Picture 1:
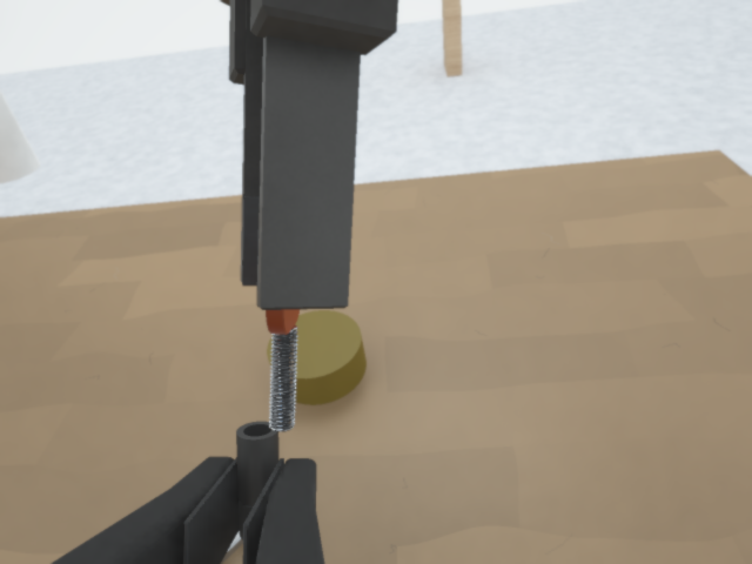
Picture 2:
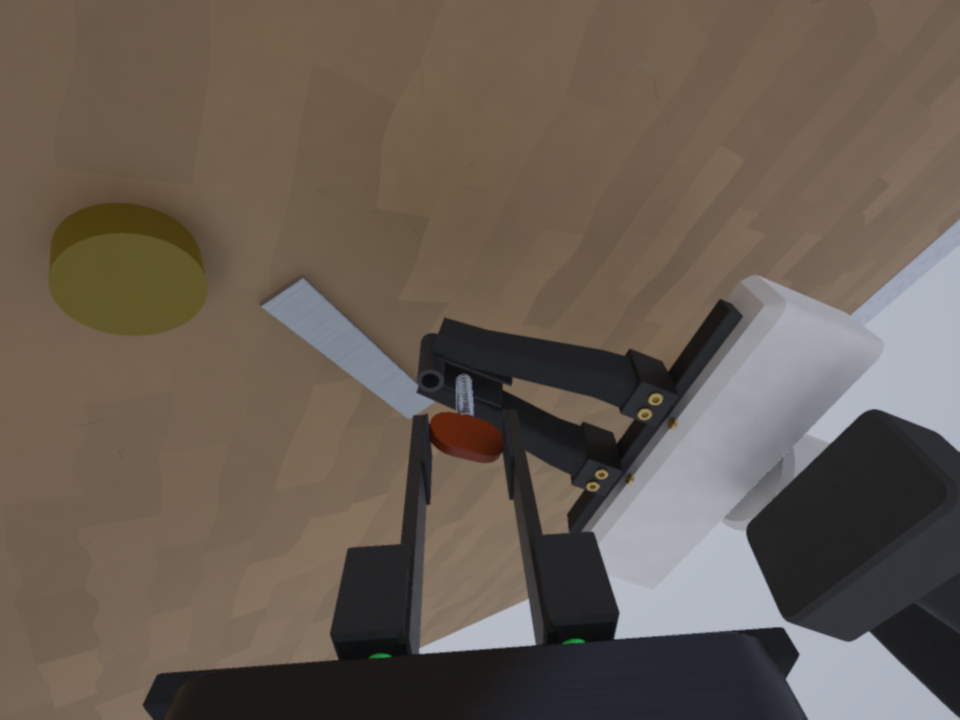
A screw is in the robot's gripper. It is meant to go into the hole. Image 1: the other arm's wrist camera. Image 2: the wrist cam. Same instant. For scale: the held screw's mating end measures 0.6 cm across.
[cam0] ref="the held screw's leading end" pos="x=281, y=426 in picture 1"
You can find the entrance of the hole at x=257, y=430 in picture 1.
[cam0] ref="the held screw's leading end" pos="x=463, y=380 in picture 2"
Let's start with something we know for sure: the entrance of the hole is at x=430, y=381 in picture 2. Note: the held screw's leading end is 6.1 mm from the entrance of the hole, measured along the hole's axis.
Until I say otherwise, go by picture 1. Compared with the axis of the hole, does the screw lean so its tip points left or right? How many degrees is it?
left, 2.4°
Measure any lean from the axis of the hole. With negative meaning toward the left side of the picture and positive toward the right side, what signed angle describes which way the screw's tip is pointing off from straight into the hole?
-2.4°
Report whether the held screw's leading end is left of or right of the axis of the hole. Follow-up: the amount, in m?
right, 0.006 m
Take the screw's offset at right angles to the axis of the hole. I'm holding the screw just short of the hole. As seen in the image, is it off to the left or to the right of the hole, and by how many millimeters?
To the right, 6 mm
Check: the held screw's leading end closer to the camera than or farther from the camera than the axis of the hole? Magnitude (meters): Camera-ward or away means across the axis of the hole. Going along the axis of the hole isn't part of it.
closer, 0.012 m
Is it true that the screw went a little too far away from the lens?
No
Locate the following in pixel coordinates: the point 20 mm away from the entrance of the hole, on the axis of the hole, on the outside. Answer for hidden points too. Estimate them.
x=255, y=355
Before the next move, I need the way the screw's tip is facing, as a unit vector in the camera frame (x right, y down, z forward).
[-0.06, 0.99, 0.15]
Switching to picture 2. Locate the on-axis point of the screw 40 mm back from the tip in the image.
x=467, y=452
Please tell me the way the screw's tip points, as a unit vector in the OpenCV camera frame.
[-0.06, -0.51, 0.86]
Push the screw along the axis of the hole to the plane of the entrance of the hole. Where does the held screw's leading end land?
x=463, y=371
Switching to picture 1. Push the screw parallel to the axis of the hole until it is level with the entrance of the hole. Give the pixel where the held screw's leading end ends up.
x=282, y=451
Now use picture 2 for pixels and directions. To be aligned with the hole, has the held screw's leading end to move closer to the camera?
no
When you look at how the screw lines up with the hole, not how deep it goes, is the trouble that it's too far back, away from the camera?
No
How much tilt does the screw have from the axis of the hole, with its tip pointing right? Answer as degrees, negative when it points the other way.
-0.4
